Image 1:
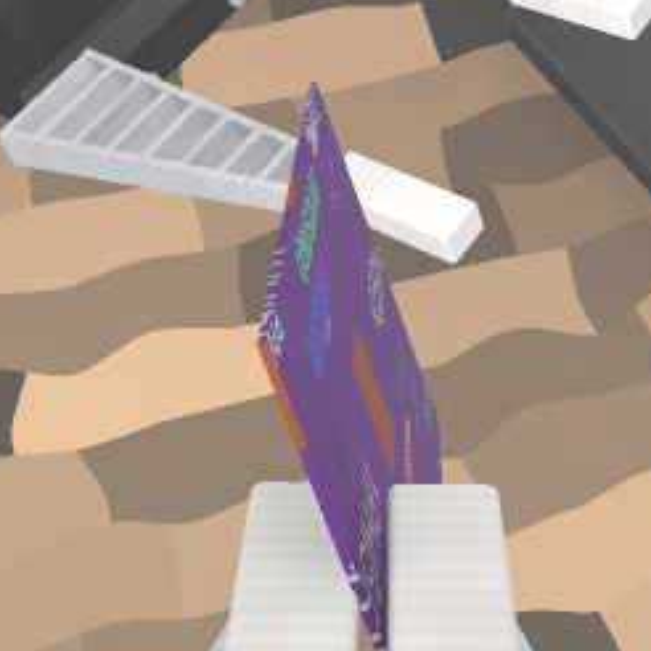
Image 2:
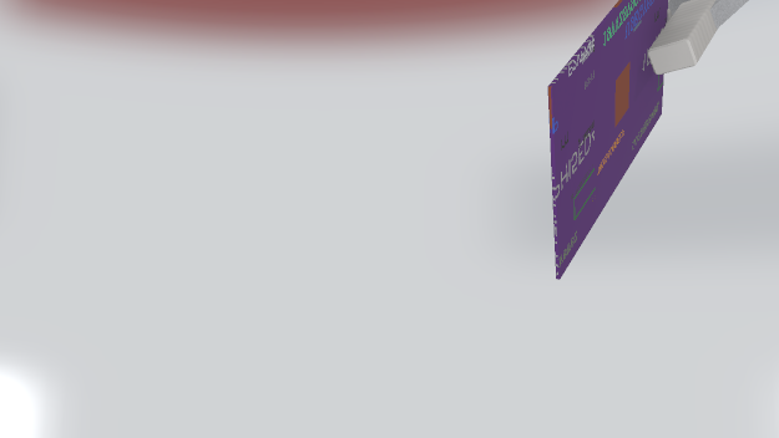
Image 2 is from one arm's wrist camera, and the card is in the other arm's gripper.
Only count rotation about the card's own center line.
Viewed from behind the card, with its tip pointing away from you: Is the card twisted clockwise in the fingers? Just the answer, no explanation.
no

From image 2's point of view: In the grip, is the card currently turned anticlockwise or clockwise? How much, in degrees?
clockwise, 20°

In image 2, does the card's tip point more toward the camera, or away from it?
toward

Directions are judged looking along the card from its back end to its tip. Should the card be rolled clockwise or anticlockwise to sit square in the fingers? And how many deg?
clockwise, 20°
